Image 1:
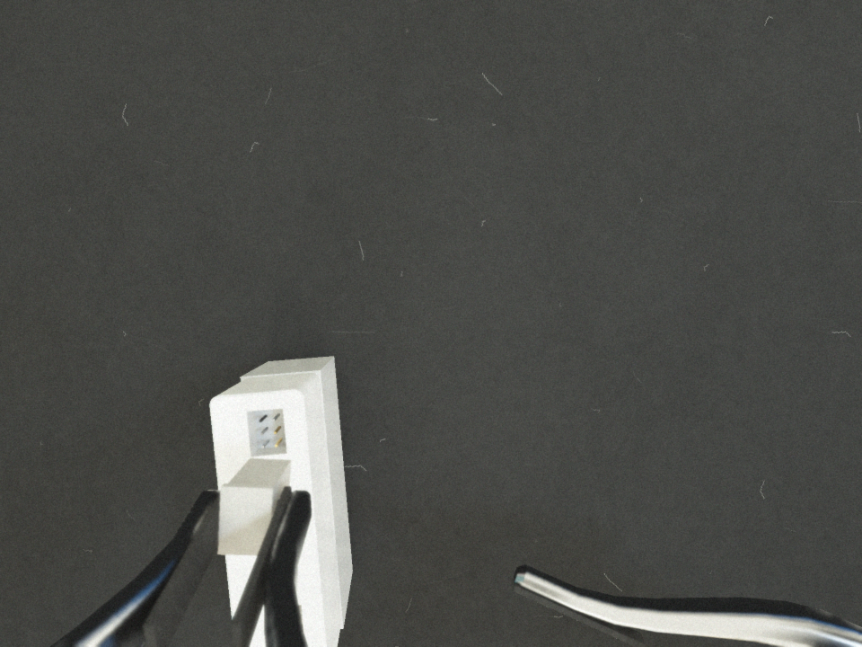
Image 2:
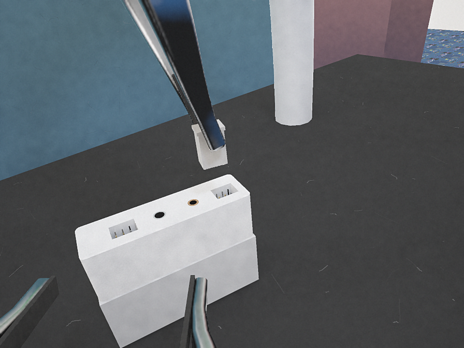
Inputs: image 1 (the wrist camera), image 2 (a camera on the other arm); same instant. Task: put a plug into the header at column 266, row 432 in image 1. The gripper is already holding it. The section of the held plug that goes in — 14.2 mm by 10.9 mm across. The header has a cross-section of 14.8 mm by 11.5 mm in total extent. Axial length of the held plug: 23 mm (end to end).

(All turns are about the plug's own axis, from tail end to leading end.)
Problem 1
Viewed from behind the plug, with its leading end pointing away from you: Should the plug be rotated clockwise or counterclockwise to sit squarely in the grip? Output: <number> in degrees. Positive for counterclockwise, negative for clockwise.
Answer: 3.5
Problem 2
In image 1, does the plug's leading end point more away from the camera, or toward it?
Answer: Away
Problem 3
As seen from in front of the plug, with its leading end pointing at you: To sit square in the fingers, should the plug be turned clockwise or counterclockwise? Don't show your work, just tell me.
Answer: Clockwise
